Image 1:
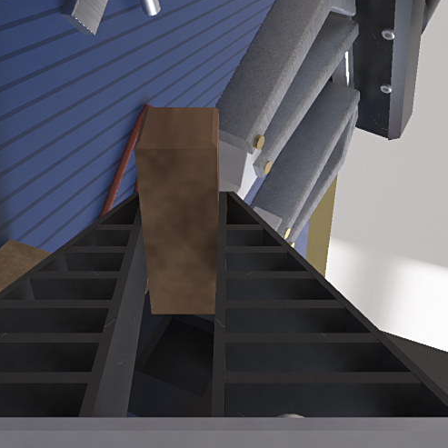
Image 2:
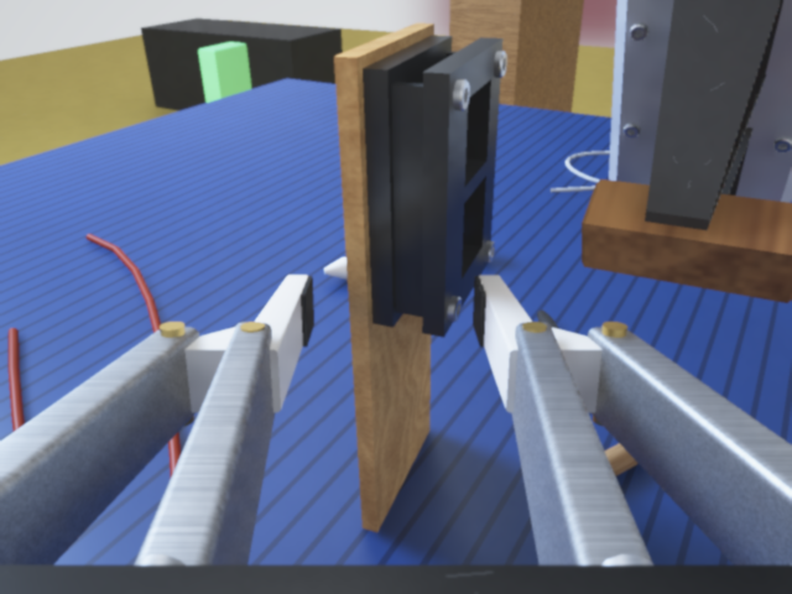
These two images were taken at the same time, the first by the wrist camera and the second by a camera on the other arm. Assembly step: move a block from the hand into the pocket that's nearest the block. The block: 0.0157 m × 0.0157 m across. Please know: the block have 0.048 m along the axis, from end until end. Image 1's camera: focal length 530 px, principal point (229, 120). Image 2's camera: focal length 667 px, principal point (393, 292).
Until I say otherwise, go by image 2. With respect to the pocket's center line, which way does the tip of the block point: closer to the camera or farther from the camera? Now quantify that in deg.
5° farther

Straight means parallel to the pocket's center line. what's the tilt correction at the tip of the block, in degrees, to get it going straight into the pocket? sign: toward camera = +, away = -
+5°

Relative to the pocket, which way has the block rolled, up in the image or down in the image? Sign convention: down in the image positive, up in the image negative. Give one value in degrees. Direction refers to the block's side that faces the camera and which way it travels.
23

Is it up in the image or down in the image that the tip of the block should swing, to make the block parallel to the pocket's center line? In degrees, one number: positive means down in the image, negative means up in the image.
1

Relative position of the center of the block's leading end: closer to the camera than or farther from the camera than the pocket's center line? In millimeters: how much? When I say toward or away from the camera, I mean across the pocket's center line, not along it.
1 mm closer

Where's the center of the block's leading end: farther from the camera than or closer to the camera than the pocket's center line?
Closer
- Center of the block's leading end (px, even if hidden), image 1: (187, 290)
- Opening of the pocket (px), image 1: (184, 348)
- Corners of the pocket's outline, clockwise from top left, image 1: (169, 306), (234, 329), (202, 397), (132, 368)
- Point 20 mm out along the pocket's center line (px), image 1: (177, 303)
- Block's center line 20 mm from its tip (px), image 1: (184, 228)
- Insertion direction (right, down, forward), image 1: [0.05, 0.82, 0.56]
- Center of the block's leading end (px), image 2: (588, 222)
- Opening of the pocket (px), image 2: (474, 226)
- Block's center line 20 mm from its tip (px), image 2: (672, 235)
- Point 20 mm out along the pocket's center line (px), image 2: (549, 237)
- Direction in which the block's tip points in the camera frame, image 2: [-0.89, -0.20, 0.41]
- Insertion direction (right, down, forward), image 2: [-0.93, -0.17, 0.33]
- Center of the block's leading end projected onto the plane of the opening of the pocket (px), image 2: (476, 208)
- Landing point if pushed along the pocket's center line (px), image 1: (197, 358)

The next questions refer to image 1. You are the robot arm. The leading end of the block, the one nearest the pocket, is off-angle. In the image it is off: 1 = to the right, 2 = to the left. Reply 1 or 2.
2
